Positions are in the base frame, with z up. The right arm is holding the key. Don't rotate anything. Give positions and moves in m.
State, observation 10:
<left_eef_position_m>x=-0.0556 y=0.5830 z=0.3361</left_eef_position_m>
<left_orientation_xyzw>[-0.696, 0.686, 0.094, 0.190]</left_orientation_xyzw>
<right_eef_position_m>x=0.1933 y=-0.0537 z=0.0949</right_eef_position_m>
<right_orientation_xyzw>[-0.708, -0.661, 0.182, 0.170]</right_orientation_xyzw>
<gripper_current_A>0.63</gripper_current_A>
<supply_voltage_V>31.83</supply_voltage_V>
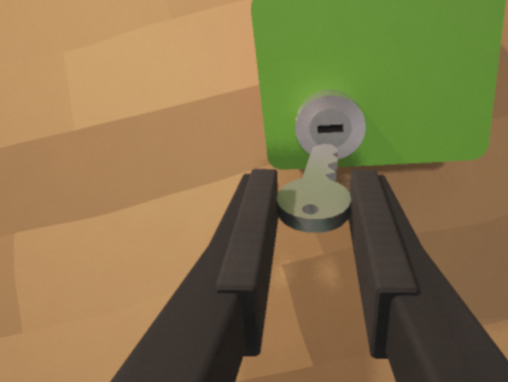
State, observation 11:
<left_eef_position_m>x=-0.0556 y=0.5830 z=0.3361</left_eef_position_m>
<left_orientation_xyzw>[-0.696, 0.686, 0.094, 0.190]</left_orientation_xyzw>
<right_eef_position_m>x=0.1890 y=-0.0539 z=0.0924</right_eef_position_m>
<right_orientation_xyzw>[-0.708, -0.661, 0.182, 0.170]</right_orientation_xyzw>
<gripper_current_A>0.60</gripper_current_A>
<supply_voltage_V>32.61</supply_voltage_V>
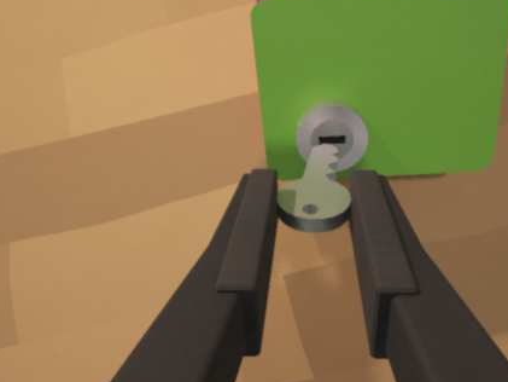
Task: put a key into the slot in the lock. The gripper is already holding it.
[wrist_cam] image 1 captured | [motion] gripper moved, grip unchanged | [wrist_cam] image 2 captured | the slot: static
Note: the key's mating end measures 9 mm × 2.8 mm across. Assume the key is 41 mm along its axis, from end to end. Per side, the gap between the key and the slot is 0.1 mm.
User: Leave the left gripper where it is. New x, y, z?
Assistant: x=-0.0556 y=0.5830 z=0.3361
